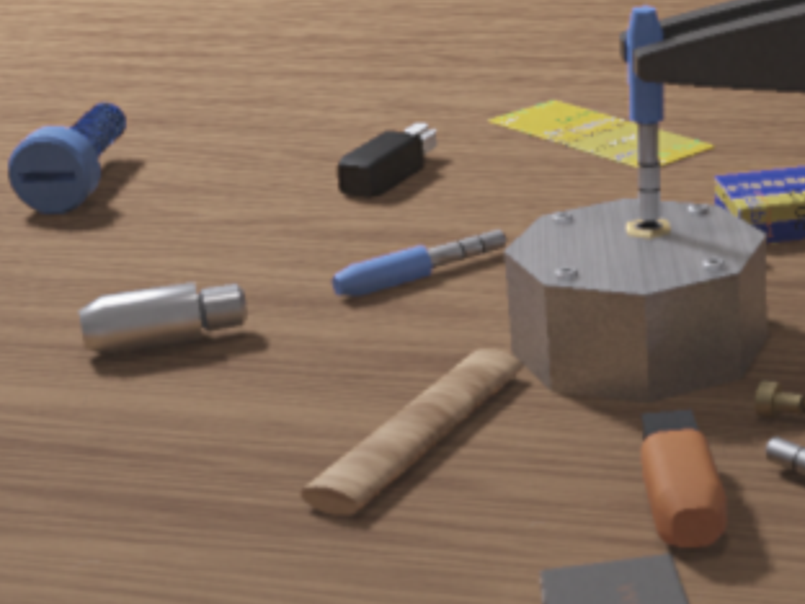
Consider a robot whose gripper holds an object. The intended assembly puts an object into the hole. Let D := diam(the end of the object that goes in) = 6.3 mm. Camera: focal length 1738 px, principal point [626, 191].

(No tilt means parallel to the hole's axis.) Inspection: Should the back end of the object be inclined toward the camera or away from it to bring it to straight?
The back end should be inclined 3.4° toward the camera.
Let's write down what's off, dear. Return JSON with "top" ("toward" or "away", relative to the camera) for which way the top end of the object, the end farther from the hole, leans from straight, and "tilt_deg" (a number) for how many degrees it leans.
{"top": "away", "tilt_deg": 3.4}
